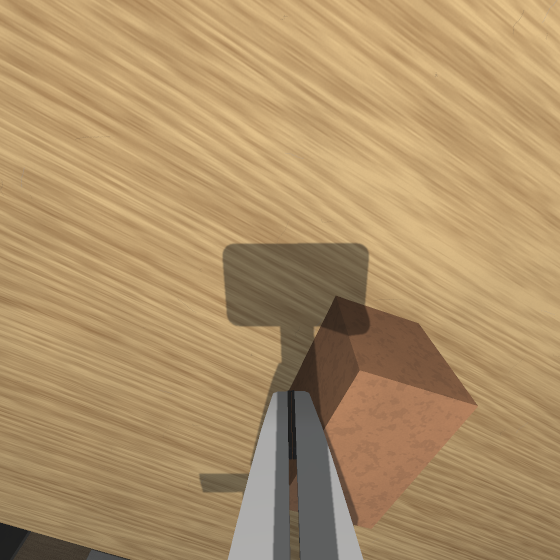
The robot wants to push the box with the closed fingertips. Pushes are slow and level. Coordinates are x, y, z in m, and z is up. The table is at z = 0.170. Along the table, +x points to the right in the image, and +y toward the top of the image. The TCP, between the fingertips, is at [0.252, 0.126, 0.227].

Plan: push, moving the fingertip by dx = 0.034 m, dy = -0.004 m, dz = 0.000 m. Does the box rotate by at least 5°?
Yes.

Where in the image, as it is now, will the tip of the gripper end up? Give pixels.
[370, 403]

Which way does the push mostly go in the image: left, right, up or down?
right

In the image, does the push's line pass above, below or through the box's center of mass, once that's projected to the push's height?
Above it
